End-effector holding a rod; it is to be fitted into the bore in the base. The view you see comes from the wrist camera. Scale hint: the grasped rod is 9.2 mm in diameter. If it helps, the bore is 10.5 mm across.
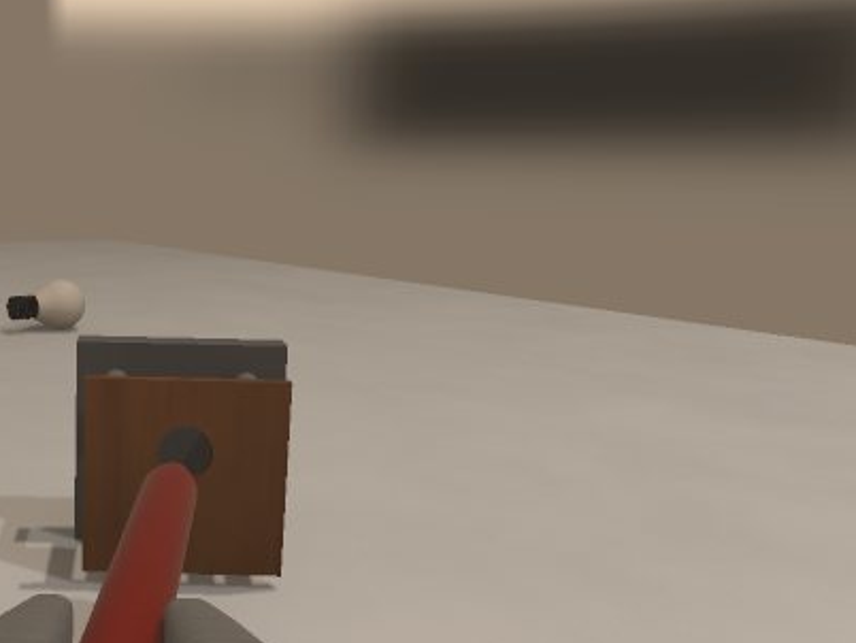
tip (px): (172, 480)
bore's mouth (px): (185, 453)
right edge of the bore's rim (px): (212, 448)
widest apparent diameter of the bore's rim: 56 px
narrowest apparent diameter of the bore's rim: 53 px
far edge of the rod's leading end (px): (175, 498)
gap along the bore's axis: 14.7 mm
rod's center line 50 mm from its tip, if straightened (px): (194, 635)
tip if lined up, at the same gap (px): (190, 481)
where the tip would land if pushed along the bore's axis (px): (168, 453)
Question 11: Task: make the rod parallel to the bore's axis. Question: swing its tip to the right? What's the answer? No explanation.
no
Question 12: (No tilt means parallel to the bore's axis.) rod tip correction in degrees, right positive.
-8
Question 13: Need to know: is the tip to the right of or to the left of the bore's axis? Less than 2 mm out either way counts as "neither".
left
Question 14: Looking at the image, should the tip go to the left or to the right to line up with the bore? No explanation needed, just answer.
right
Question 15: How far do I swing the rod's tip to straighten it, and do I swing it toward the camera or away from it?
2°, toward the camera
